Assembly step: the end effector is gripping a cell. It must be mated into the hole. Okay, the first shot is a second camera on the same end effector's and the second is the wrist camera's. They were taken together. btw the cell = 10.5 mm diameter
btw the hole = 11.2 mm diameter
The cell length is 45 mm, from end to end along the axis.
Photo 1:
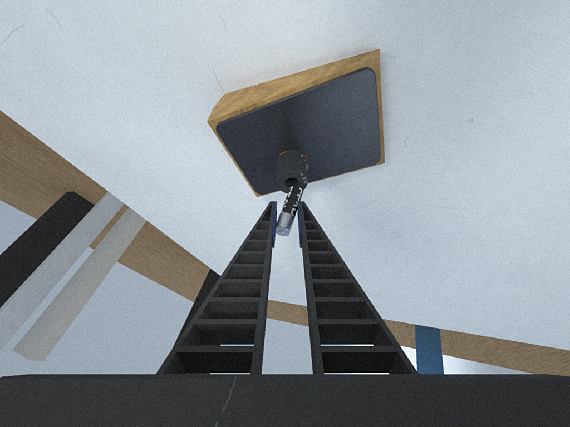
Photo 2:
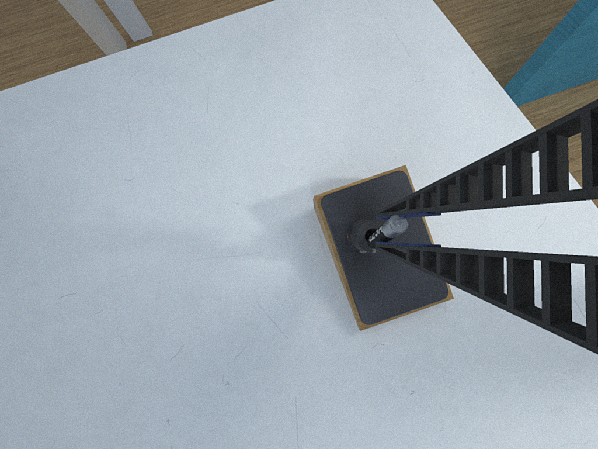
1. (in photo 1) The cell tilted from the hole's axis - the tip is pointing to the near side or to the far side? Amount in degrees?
Far side, 1°

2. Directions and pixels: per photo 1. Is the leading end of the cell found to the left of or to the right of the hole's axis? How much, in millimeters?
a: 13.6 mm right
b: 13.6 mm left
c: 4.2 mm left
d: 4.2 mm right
d

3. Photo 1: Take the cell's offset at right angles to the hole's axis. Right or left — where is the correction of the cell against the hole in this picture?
Left
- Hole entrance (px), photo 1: (292,183)
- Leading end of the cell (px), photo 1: (297,186)
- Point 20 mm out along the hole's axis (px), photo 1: (292,202)
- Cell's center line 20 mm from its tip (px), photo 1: (291,205)
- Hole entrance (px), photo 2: (372,236)
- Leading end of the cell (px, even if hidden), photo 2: (374,242)
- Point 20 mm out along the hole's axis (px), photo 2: (381,236)
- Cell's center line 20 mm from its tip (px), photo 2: (383,234)
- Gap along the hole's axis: 4.2 mm
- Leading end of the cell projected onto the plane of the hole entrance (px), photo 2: (372,242)
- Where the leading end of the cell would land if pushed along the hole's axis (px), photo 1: (297,183)

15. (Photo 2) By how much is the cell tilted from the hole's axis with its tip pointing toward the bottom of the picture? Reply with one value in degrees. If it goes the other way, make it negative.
15

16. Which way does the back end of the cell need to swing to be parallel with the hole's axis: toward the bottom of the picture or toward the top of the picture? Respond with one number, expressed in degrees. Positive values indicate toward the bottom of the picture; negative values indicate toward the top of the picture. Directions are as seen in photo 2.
15

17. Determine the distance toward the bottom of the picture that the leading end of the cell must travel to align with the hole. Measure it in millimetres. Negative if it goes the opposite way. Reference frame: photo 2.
-4.2

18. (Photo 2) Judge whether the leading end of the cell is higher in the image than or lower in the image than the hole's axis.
Lower
